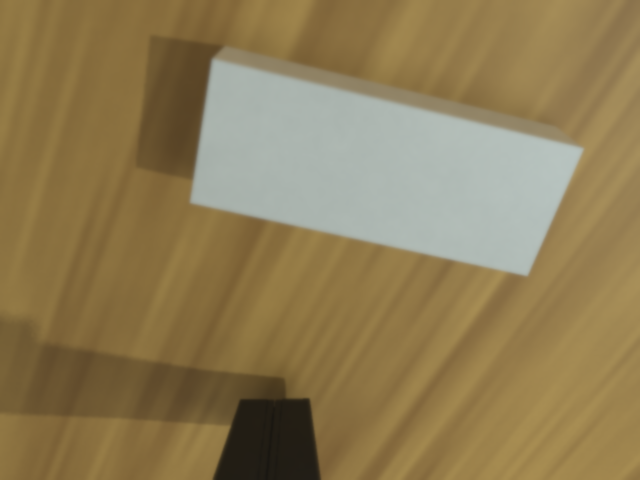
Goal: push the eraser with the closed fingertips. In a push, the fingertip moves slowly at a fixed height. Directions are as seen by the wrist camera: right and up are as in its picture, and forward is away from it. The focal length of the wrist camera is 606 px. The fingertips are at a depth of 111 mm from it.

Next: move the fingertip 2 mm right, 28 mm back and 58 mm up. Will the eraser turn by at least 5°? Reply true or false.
true

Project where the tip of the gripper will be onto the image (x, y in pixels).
(274, 57)

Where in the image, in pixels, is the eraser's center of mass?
(379, 163)
